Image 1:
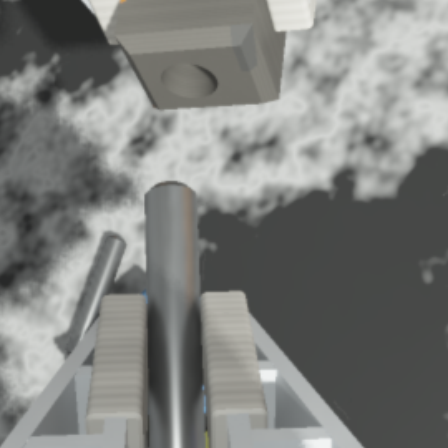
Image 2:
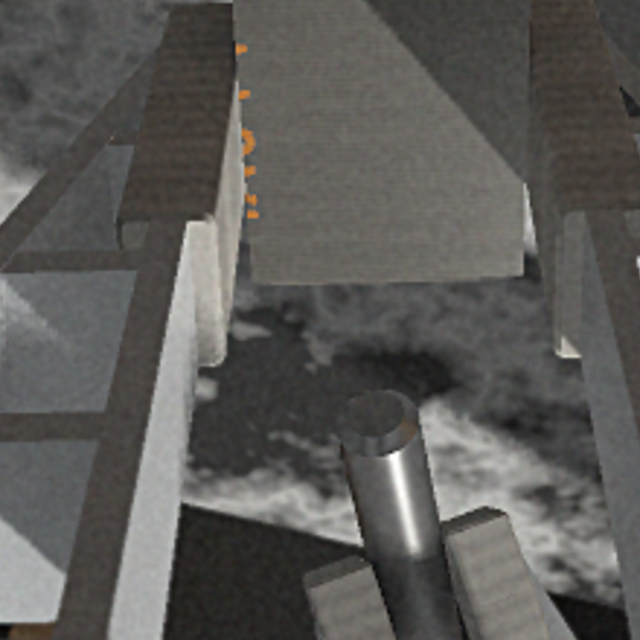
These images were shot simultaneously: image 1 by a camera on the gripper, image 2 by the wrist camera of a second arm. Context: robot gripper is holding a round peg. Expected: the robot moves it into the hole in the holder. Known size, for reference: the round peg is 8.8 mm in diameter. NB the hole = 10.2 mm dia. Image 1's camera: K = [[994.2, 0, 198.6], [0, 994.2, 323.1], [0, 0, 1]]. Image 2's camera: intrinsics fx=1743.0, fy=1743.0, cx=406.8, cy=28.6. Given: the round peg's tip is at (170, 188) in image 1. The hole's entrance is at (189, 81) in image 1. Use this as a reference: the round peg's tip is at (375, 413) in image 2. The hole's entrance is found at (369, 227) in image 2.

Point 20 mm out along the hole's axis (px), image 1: (174, 179)
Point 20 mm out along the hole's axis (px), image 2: (374, 385)
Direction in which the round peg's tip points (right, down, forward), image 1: [-0.03, -0.96, 0.27]
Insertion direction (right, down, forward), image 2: [-0.01, -0.86, -0.50]
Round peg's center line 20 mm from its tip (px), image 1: (173, 301)
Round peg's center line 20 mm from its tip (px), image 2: (401, 530)
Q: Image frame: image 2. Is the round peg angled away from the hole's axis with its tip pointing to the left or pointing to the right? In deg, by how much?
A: 7° left
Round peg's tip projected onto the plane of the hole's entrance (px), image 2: (370, 236)
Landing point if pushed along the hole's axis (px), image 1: (187, 76)
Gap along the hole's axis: 22.5 mm
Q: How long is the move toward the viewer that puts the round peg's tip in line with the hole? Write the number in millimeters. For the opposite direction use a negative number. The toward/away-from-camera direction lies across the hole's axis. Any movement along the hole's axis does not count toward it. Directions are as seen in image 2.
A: -1.5
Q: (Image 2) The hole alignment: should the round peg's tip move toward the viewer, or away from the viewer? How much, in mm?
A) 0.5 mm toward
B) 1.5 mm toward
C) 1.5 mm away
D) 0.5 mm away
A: C
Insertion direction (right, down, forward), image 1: [0.12, -0.92, 0.36]
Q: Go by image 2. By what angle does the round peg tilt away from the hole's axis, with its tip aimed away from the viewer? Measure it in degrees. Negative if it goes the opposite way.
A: -8
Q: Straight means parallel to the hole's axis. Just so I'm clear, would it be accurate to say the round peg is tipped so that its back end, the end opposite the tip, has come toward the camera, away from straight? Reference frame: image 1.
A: No
